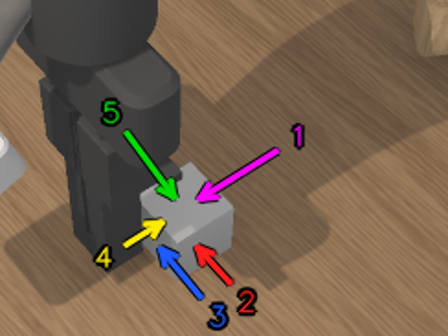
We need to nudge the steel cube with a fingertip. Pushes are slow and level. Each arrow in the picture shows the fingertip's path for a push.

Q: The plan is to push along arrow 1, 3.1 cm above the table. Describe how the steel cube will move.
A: It slides along with almost no turn.
